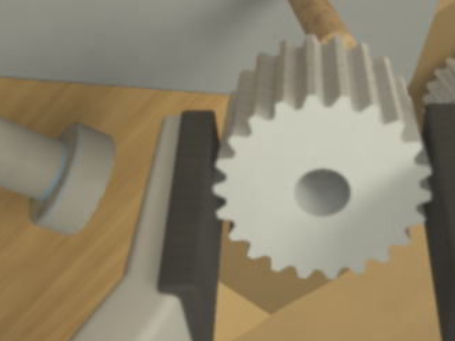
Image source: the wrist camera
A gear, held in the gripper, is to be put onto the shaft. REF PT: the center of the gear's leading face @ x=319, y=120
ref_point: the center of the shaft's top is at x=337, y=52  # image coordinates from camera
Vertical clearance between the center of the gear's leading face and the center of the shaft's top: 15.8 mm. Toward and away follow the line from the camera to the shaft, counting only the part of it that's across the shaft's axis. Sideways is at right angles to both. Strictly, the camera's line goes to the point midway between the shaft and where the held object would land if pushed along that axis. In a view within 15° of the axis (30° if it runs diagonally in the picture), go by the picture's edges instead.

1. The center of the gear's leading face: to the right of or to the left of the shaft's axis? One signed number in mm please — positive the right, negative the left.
-8.7
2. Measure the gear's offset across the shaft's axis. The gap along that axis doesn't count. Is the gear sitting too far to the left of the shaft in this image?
Yes
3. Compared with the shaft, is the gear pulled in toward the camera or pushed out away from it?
Pushed out
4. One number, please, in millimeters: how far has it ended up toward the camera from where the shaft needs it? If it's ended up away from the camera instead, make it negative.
-0.6 mm
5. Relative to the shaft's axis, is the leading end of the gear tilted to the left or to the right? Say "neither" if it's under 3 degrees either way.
right
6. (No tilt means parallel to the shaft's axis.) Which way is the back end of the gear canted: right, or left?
It's canted left.
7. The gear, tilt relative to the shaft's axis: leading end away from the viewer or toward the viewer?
away
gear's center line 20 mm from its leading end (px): x=322, y=182
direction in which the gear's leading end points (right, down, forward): [0.00, -0.44, 0.90]
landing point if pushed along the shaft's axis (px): x=298, y=75
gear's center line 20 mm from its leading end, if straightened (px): x=352, y=191
